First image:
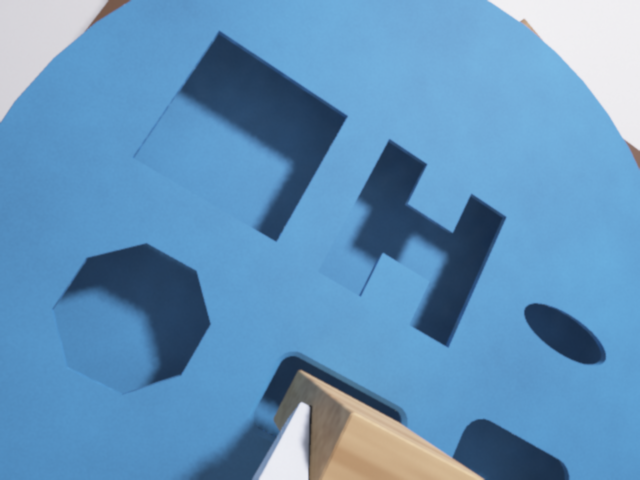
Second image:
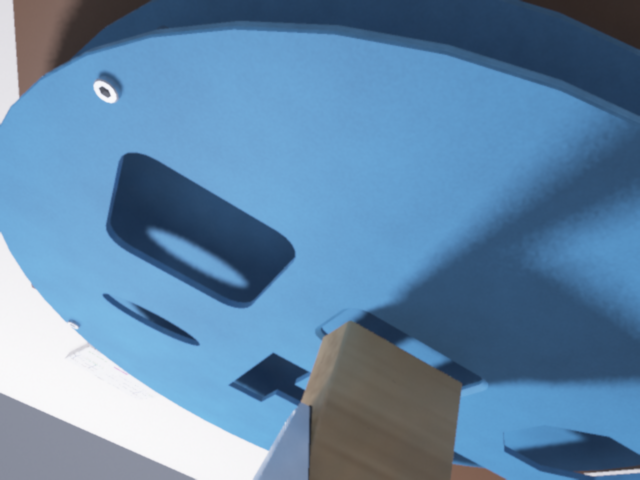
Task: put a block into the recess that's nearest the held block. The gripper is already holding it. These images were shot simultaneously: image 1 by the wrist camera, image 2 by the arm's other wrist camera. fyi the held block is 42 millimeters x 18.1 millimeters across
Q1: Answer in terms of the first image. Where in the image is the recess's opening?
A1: [331, 420]
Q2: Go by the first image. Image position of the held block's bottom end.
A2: [339, 422]
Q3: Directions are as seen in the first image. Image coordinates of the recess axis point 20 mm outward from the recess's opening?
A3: [351, 439]
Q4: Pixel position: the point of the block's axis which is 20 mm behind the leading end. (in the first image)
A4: [359, 441]
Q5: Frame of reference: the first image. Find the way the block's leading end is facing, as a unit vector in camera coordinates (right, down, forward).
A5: [-0.27, 0.11, 0.96]
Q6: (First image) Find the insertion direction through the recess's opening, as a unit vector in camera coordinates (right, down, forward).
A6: [-0.27, 0.11, 0.96]
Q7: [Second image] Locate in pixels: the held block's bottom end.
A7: [391, 359]
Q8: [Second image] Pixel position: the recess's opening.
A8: [398, 358]
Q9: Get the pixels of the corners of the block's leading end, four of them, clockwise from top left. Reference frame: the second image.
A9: [324, 337], [350, 319], [461, 382], [427, 394]
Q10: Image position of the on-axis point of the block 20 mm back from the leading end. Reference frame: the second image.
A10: [377, 421]
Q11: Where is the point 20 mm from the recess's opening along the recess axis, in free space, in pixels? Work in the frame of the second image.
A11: [385, 420]
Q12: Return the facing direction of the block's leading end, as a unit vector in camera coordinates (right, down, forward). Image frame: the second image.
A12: [0.30, -0.72, 0.62]
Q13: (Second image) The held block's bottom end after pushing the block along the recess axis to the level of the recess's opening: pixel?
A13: [392, 356]
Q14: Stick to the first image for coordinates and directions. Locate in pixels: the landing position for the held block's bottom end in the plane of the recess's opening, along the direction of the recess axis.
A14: [337, 421]
